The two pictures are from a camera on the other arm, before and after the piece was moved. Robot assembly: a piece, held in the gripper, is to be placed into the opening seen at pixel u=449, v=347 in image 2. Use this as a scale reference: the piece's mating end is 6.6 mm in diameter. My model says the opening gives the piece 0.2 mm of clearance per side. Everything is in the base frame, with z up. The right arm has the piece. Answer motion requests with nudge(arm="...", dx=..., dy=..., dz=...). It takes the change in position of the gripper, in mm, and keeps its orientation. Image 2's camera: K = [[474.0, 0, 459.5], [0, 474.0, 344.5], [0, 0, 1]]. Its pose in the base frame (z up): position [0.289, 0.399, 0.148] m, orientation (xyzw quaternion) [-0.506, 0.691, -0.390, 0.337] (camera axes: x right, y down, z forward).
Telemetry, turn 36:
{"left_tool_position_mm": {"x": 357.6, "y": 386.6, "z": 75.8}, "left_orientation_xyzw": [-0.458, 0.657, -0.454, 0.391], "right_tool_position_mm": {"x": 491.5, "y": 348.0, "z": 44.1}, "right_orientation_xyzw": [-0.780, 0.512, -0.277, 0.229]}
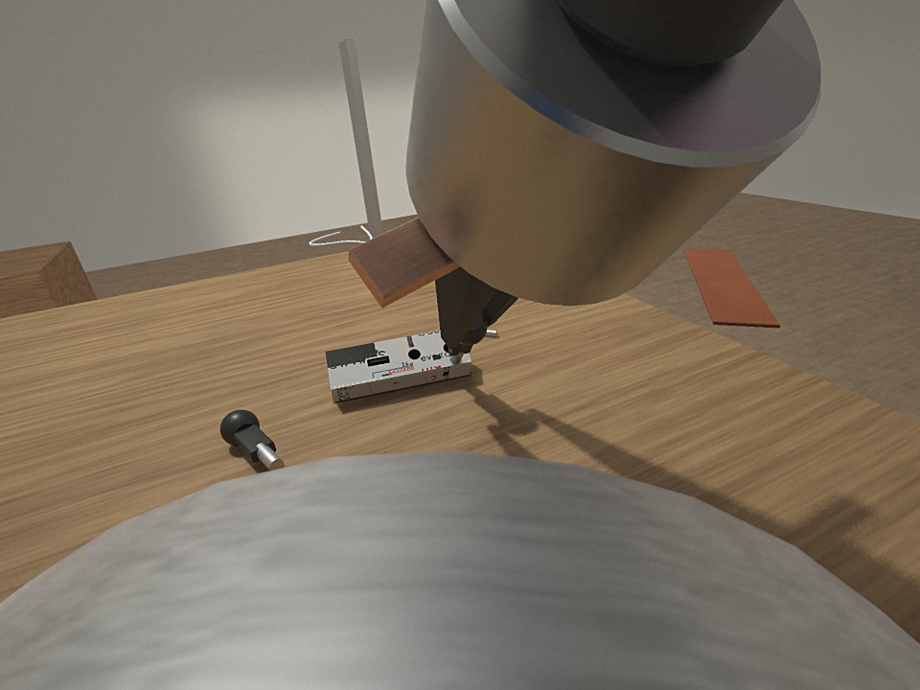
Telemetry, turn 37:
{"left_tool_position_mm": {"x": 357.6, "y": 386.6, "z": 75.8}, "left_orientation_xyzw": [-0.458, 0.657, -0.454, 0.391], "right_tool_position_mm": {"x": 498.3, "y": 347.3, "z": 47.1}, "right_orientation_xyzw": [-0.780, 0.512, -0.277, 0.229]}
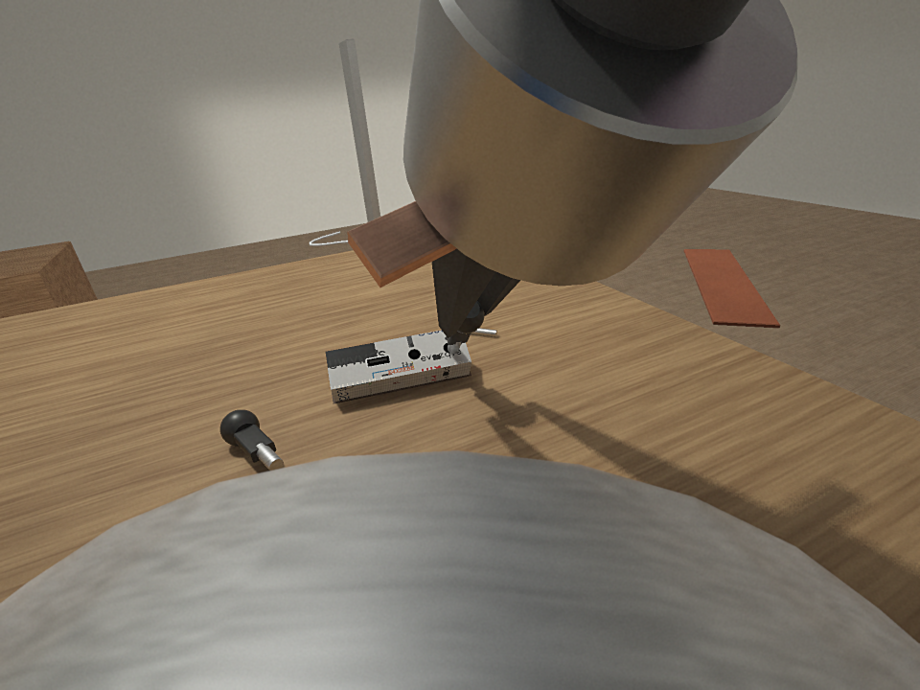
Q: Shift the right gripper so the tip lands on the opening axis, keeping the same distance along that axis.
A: nudge(arm="right", dx=1.4, dy=1.8, dz=0.9)
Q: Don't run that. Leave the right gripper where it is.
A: nudge(arm="right", dx=0.0, dy=0.0, dz=0.0)
